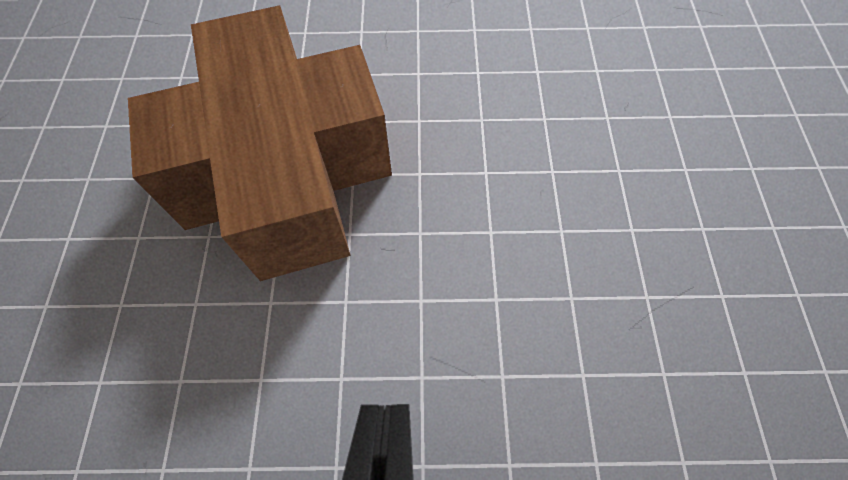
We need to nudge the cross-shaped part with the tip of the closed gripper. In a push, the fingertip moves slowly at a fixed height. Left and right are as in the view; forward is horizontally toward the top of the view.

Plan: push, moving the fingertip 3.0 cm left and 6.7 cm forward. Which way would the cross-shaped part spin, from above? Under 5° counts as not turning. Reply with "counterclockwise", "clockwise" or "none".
none
